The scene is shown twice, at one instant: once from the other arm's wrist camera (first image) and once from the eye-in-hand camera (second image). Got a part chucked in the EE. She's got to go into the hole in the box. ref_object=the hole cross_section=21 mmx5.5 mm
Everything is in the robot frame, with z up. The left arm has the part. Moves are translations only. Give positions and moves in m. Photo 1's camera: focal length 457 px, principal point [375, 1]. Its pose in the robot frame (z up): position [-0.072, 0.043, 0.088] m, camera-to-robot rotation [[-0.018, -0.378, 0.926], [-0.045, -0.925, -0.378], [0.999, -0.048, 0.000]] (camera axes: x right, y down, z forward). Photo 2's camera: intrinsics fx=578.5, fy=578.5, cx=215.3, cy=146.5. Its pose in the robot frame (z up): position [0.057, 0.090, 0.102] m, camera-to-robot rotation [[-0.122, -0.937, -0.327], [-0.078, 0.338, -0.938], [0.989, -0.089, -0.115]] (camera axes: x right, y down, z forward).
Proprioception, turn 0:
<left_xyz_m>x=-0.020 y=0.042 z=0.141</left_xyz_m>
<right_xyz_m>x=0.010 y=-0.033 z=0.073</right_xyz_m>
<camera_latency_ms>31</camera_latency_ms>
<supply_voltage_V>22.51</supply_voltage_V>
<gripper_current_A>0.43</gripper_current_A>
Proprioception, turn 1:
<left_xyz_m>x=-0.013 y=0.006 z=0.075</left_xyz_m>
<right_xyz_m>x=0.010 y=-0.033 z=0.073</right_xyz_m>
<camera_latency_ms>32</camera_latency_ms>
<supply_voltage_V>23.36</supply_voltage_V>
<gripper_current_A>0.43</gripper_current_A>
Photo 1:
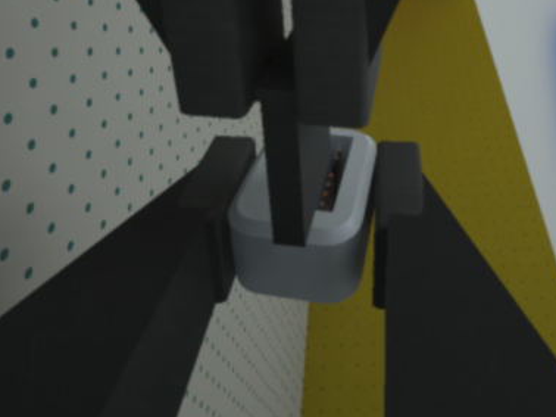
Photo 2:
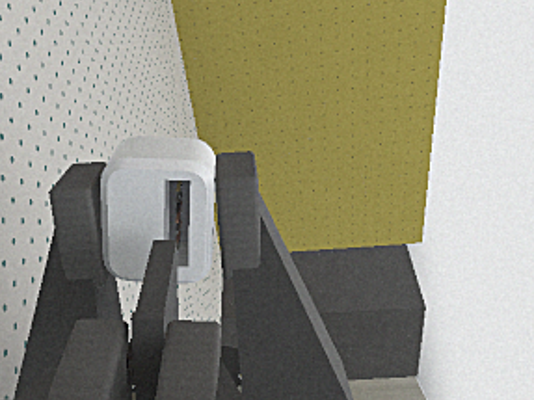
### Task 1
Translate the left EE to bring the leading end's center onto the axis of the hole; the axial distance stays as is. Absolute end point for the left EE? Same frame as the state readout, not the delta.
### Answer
x=-0.002 y=0.006 z=0.079
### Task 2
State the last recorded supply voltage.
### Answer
23.36 V
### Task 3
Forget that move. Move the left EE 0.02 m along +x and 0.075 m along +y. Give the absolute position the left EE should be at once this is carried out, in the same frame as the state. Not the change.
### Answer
x=0.007 y=0.081 z=0.075
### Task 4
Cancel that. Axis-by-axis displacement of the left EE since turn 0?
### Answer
x=0.007 y=-0.036 z=-0.066
